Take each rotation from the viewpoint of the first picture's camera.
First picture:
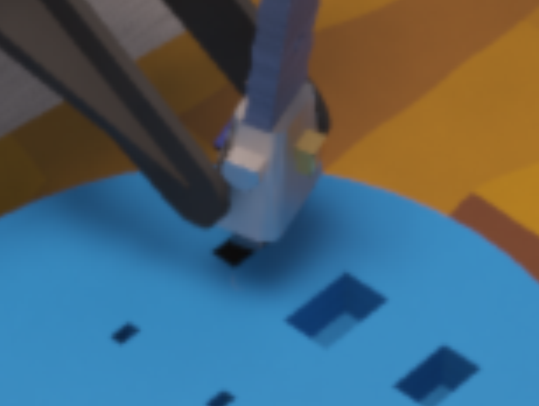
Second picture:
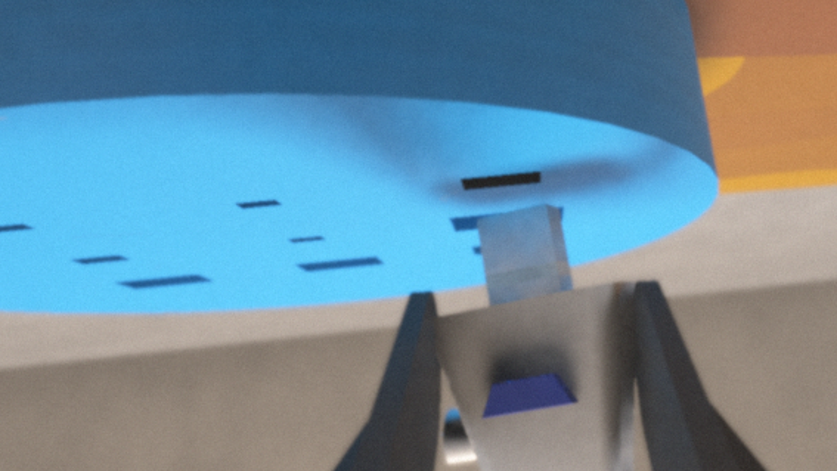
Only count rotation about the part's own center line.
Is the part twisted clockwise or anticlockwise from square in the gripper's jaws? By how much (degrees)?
18.6 deg anticlockwise
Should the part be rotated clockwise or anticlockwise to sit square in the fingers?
Clockwise
